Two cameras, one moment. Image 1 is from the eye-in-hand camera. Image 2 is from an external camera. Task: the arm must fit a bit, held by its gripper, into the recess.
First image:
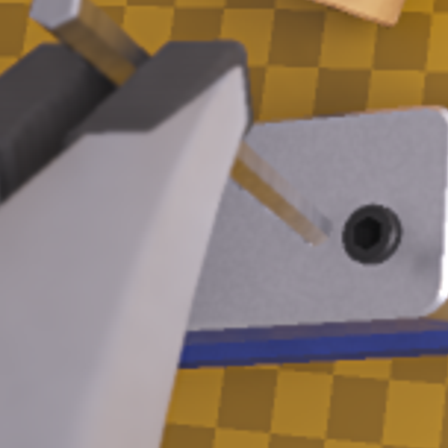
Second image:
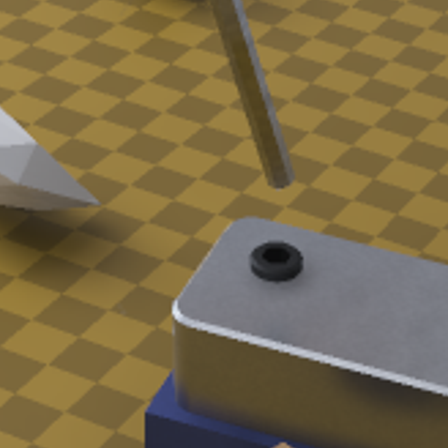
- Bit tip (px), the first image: [316, 231]
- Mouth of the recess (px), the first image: [367, 233]
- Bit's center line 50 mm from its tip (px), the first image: [154, 90]
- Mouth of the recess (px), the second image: [276, 255]
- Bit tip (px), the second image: [282, 182]
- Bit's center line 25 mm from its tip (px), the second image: [228, 10]
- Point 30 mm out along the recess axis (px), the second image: [280, 56]
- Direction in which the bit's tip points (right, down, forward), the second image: [0.22, 0.73, 0.65]
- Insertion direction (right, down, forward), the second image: [-0.06, 0.73, 0.69]
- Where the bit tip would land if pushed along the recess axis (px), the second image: [280, 250]
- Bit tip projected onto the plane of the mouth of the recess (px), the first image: [365, 244]

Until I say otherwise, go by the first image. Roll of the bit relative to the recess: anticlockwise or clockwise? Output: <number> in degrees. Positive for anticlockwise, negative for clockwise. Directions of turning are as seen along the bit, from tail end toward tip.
0

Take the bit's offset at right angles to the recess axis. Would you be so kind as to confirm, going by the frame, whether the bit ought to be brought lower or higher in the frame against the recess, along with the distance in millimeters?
Higher, 1.3 mm

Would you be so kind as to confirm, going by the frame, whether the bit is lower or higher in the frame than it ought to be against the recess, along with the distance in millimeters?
Lower, 1.3 mm

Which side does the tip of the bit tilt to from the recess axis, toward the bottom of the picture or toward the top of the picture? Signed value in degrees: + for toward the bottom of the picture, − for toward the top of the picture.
+8

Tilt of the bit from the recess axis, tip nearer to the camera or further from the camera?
Further

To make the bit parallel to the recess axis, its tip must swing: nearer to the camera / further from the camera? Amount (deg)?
Nearer, 14°
